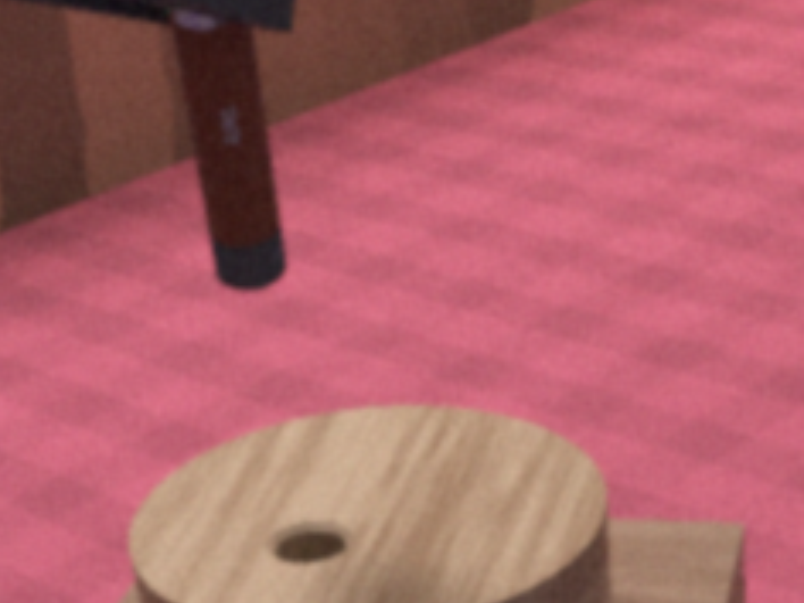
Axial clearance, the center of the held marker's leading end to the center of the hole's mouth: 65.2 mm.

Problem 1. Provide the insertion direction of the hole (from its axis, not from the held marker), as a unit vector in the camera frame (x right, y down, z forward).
[0.09, 0.82, 0.57]
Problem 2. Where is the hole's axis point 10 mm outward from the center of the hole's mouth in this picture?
(304, 503)
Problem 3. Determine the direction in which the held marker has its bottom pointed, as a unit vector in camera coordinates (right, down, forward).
[0.07, 0.62, 0.78]
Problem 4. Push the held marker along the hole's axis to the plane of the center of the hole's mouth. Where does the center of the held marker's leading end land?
(289, 536)
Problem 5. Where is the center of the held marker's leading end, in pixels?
(251, 271)
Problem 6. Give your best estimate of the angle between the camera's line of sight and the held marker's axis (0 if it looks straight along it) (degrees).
52.5°
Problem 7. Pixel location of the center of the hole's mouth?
(309, 541)
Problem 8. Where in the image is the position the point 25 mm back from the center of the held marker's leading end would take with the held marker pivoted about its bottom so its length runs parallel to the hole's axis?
(235, 158)
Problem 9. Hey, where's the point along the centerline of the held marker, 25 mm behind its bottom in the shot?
(236, 174)
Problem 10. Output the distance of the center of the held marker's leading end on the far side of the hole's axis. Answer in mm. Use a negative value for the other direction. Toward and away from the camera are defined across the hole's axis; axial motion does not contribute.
4
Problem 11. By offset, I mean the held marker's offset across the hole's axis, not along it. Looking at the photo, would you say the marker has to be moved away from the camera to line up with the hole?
No
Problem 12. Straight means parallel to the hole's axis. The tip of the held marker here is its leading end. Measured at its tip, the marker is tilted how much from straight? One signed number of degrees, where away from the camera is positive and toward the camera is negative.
+16.9°
